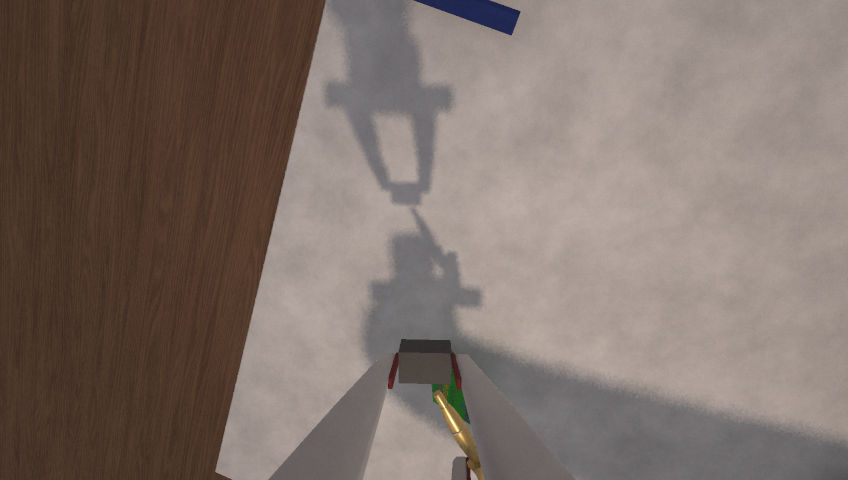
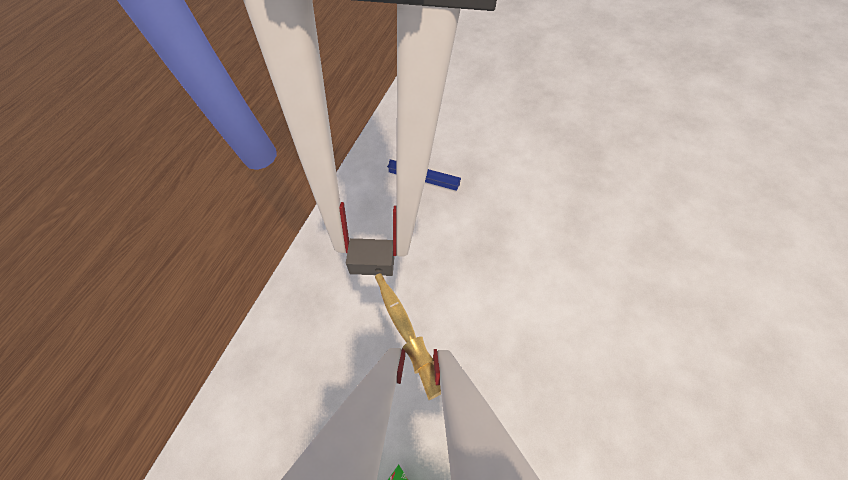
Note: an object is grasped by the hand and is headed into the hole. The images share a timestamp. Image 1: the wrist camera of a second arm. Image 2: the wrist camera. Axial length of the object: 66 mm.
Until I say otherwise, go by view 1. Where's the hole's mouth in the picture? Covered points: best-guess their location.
(435, 377)
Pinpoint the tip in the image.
(436, 393)
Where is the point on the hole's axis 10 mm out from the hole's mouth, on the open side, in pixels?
(435, 395)
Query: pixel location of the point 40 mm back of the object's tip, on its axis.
(476, 459)
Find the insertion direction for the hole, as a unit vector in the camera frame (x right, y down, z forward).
[0.00, -0.98, -0.18]
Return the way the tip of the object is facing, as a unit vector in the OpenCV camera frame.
[-0.50, -0.86, -0.12]
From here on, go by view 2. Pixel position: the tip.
(378, 275)
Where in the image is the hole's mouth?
(378, 270)
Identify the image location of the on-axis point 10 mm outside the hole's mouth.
(376, 286)
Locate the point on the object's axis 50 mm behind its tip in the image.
(422, 361)
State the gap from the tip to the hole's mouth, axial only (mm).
5.5 mm
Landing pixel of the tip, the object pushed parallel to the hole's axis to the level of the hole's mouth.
(379, 266)
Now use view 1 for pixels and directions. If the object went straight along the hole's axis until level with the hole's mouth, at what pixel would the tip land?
(436, 382)
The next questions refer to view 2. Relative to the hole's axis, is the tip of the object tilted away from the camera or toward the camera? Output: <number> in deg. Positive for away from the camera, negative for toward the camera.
6
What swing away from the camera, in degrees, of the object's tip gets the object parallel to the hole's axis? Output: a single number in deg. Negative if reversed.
-6
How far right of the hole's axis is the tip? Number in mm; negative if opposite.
0.1
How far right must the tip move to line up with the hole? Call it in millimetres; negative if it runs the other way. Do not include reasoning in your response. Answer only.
-0.1
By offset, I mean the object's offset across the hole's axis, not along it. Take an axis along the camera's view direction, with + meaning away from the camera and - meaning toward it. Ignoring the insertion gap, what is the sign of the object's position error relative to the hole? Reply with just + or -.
-
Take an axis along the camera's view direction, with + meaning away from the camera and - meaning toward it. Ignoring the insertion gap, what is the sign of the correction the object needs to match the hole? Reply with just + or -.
+
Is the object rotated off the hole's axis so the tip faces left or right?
left
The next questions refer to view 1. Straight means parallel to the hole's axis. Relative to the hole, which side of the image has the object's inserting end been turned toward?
Left
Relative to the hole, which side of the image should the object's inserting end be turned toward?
Right
